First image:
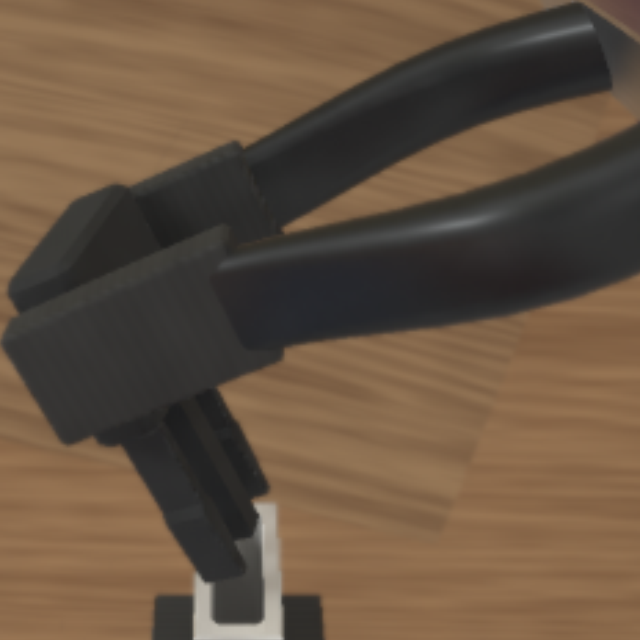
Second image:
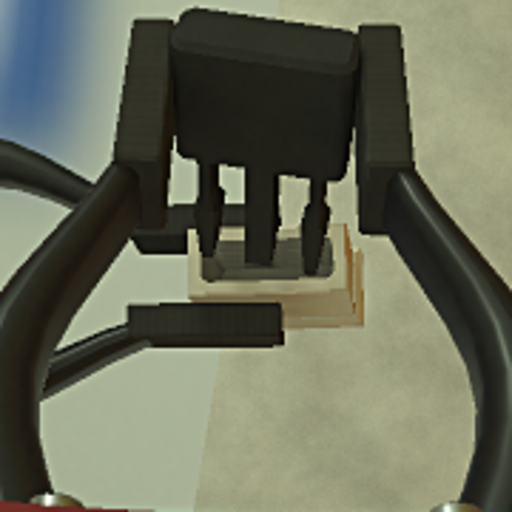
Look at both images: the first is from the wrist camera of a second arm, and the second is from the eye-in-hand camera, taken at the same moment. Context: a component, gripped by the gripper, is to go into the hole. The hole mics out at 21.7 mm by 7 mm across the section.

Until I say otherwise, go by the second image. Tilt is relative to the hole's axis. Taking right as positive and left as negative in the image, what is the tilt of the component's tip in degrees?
-7°
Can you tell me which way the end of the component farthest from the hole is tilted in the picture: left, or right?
Right
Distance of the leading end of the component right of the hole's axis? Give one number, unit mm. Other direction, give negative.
-0.1
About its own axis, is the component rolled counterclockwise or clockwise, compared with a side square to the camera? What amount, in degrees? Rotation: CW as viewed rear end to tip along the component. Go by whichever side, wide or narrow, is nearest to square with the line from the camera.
11° clockwise
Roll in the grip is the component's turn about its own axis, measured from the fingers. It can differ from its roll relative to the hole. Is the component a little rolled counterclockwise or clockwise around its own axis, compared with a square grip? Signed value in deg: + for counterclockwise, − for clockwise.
-11
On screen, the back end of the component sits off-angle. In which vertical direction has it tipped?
Up
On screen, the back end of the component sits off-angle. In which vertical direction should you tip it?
Down
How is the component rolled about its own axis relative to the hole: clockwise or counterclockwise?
clockwise
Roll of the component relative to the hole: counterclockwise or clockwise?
clockwise
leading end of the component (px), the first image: x=238, y=533
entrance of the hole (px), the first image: x=237, y=565
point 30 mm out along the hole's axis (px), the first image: x=237, y=382
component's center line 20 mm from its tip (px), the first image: x=169, y=411
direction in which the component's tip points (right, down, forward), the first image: [0.42, 0.73, 0.54]
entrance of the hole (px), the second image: x=266, y=259
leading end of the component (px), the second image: x=261, y=252
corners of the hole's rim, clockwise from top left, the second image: x=200, y=241, x=332, y=236, x=334, y=277, x=200, y=282
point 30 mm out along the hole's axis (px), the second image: x=241, y=214
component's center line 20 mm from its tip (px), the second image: x=263, y=169
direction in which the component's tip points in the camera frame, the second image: [-0.03, 0.77, 0.64]
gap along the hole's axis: 6.0 mm
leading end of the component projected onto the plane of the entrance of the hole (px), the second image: x=265, y=260
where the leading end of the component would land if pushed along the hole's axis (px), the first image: x=238, y=565
